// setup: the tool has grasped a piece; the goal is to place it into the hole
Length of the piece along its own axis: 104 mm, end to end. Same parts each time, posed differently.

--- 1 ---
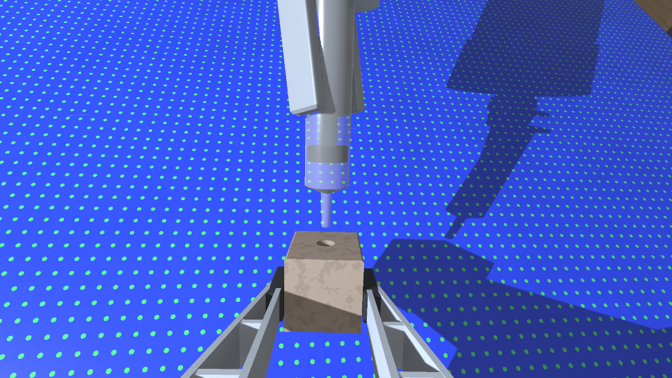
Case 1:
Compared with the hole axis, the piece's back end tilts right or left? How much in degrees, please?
0.0 degrees
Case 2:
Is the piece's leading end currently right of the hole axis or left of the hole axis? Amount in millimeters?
0.0 mm
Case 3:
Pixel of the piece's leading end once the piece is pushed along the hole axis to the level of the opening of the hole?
(325, 243)
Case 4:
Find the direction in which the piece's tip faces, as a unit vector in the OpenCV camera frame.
[-0.03, 0.98, 0.18]

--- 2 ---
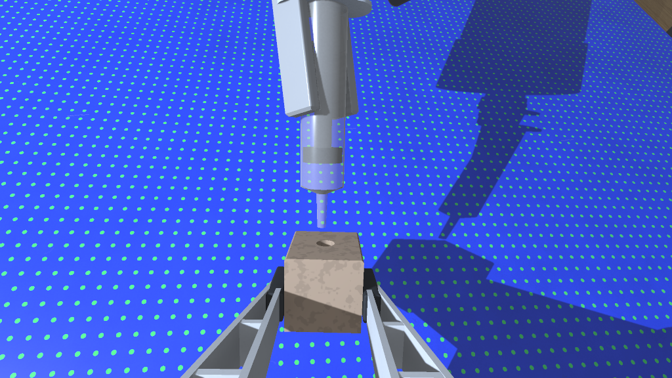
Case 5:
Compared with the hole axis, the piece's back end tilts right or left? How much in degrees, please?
0.4 degrees left
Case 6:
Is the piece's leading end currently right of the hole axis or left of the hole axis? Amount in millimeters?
1.8 mm left
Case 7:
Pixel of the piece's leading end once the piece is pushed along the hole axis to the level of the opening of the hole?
(321, 241)
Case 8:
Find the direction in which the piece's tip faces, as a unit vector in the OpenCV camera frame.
[-0.02, 0.99, 0.16]

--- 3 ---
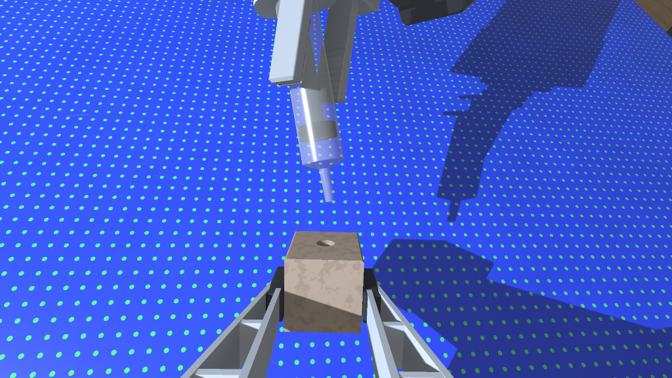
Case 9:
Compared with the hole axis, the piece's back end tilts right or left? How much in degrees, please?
11.0 degrees left
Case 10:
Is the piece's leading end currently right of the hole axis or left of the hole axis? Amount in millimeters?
1.5 mm right
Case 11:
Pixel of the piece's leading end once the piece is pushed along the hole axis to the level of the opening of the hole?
(329, 238)
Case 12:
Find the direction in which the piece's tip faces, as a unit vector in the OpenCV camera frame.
[0.17, 0.99, 0.01]

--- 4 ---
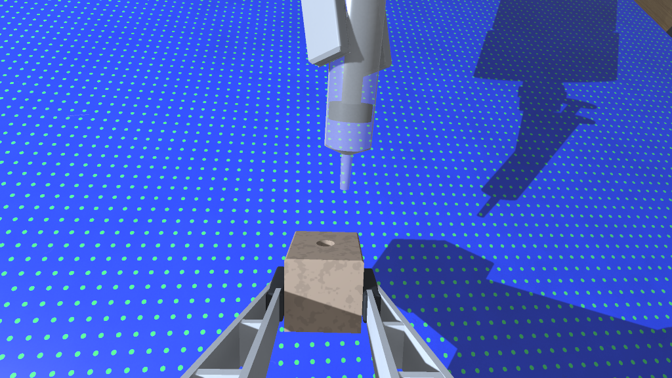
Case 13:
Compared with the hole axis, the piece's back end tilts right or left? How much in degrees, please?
2.3 degrees right
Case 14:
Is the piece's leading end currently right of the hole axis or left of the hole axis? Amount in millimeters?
7.2 mm right
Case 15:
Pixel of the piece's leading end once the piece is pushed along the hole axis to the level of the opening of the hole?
(342, 246)
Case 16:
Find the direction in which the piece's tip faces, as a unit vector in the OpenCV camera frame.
[-0.07, 0.94, 0.32]

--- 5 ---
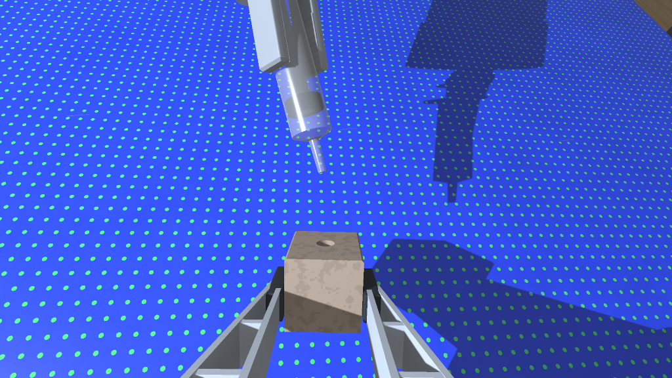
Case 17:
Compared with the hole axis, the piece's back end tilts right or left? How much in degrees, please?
16.2 degrees left
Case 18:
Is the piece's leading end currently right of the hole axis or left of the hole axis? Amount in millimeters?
2.0 mm left
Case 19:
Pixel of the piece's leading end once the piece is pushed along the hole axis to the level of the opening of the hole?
(321, 235)
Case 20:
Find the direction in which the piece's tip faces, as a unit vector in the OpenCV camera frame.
[0.26, 0.96, -0.05]

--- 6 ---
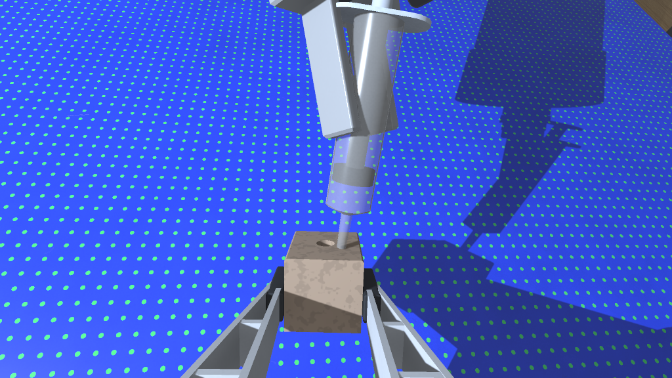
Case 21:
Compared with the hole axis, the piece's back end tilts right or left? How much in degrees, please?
7.3 degrees right
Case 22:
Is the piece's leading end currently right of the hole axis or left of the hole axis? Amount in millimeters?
6.6 mm right
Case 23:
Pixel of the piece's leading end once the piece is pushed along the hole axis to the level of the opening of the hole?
(341, 248)
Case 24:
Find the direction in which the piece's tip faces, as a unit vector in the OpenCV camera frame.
[-0.15, 0.97, 0.21]

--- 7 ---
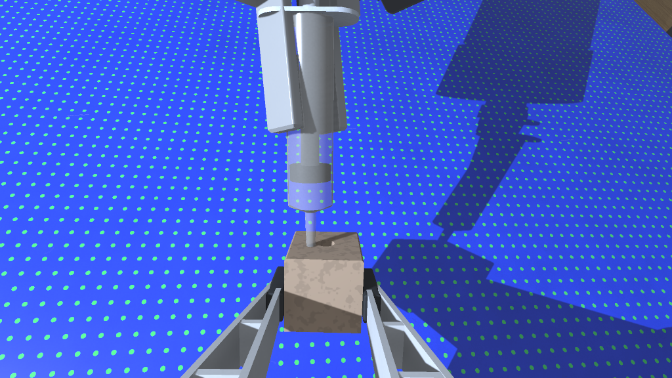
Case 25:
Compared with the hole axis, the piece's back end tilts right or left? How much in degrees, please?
1.1 degrees left
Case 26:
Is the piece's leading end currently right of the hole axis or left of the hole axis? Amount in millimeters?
6.2 mm left
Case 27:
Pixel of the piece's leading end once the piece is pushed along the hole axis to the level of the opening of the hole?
(310, 245)
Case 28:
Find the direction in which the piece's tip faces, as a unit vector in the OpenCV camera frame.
[-0.01, 0.98, 0.20]

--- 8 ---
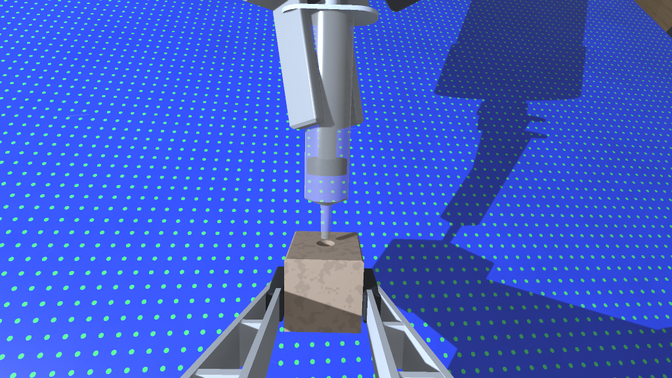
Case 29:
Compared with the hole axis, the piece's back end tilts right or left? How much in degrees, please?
0.0 degrees
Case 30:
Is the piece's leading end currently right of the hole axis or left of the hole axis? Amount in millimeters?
0.1 mm left
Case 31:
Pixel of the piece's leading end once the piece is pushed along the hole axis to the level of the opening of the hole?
(325, 243)
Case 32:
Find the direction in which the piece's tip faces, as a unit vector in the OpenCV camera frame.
[-0.03, 0.98, 0.18]
